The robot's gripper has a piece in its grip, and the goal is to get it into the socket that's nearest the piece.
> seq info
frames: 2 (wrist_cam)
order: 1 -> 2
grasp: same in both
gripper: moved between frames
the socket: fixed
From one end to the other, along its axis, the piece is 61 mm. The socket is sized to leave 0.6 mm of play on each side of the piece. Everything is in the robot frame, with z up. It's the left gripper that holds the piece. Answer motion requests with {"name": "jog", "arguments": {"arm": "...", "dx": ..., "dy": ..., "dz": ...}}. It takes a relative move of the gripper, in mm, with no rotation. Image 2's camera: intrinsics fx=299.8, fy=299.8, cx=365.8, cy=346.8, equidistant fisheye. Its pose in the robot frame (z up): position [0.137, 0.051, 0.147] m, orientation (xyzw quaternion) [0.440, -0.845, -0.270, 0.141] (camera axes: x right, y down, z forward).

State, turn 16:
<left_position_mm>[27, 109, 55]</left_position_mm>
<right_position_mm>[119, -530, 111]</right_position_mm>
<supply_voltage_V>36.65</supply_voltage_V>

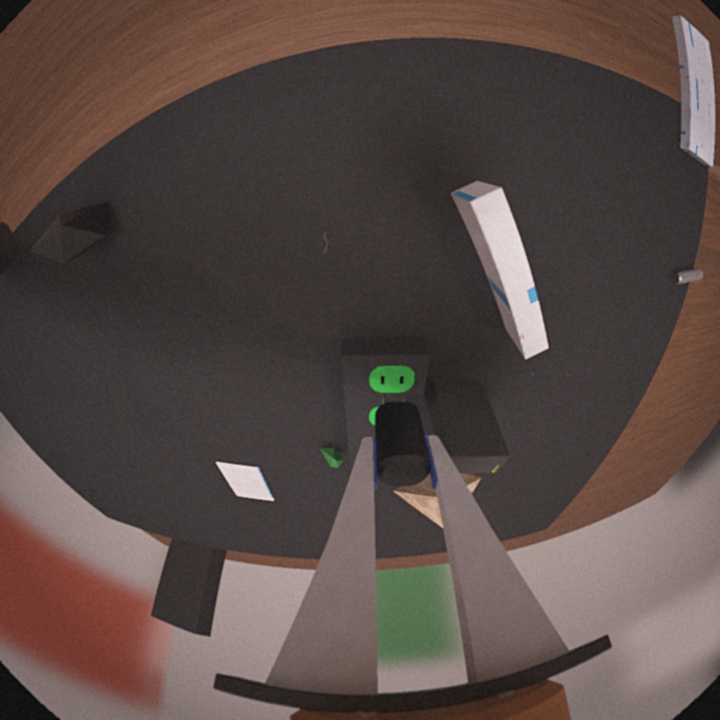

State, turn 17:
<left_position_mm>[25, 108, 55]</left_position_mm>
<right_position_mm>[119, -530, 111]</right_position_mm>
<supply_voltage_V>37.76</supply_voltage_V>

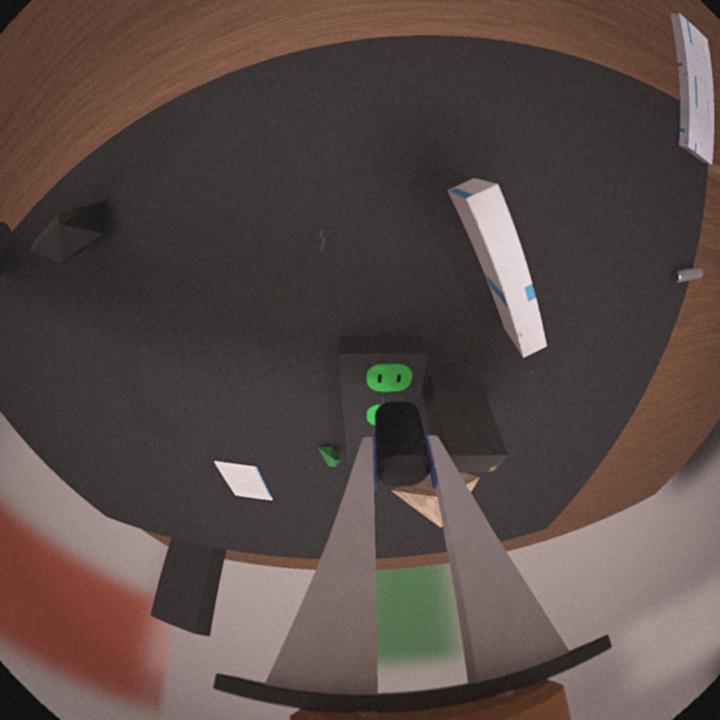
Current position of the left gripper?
[25, 108, 55]
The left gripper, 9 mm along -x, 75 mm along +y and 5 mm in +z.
{"name": "jog", "arguments": {"arm": "left", "dx": -9, "dy": 75, "dz": 5}}
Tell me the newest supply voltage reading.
37.76 V
